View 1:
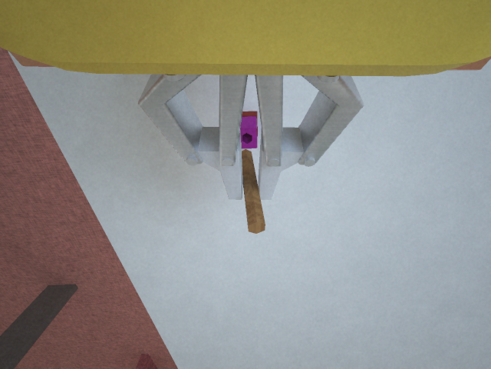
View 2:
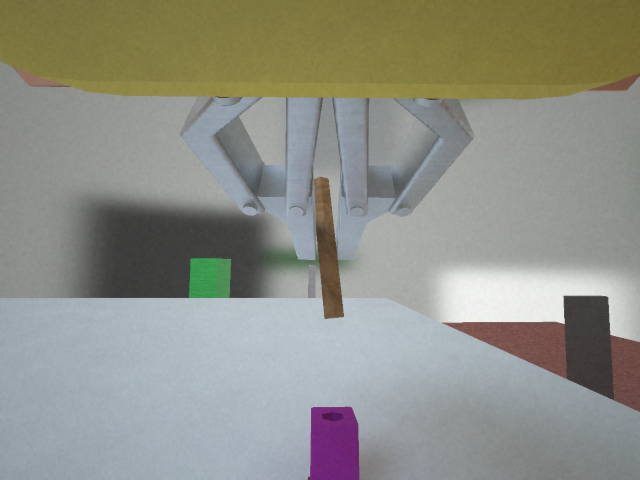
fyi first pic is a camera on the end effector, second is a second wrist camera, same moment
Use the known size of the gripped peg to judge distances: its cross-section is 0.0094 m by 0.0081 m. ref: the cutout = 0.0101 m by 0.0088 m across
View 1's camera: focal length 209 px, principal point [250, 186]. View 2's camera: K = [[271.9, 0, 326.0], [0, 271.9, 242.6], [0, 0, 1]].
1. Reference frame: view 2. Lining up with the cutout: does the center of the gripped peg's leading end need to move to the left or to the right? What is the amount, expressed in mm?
Left, 0.5 mm
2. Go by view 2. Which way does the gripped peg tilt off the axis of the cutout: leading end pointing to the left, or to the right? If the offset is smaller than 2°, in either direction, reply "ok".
Right
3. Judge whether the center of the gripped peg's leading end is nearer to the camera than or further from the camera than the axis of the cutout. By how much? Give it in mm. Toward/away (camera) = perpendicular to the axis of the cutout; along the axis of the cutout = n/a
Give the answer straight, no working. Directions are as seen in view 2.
Nearer, 5.9 mm
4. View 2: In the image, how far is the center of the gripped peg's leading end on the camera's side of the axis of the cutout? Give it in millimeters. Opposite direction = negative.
5.9
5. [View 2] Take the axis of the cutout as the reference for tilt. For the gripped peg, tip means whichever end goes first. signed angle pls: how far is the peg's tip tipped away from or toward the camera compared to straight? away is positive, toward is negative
-3.6°
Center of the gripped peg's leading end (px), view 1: [245, 154]
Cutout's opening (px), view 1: [246, 138]
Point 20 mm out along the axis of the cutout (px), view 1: [246, 149]
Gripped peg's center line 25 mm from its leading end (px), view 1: [249, 177]
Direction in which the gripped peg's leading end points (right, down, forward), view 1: [-0.10, -0.66, 0.74]
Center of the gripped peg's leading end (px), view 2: [334, 318]
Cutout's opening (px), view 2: [333, 415]
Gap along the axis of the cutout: 38.6 mm
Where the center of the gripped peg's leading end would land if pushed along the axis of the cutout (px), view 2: [334, 421]
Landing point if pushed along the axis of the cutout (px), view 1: [246, 132]
